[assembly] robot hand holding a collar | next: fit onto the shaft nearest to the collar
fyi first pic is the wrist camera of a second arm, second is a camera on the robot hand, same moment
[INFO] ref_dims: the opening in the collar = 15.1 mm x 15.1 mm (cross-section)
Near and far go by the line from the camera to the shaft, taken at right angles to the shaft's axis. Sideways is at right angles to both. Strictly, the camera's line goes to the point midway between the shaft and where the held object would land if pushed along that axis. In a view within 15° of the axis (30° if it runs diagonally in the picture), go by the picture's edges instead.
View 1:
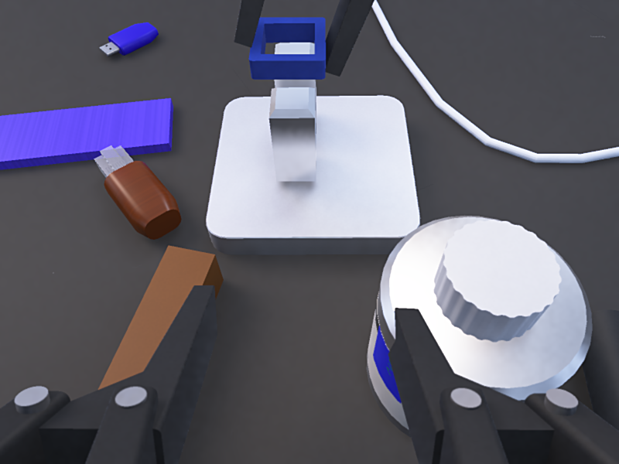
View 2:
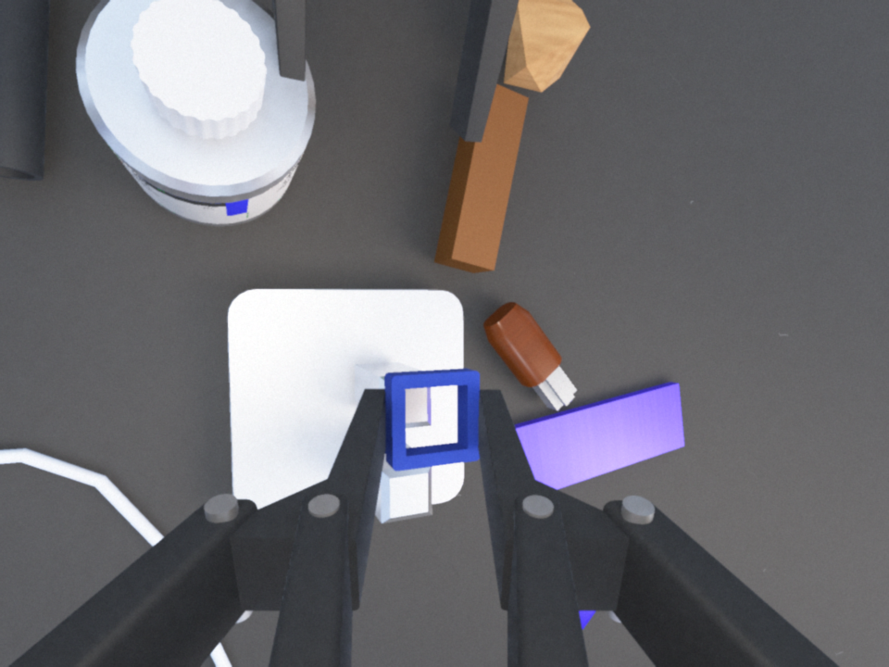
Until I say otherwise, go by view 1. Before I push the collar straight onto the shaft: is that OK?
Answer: Yes. It's lined up and straight, so guide it straight on.
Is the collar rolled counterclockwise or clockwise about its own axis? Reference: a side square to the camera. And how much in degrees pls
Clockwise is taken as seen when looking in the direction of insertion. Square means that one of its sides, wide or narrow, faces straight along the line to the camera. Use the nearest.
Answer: 4° clockwise
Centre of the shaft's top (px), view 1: [292, 98]
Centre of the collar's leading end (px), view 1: [289, 57]
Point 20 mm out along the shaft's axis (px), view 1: [288, 42]
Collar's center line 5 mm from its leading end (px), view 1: [288, 42]
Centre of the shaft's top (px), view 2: [408, 403]
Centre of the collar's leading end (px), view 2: [427, 414]
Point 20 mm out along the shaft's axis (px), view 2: [435, 418]
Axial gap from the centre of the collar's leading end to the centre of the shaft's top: 15.1 mm
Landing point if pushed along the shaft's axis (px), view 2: [408, 403]
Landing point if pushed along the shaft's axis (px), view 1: [292, 98]
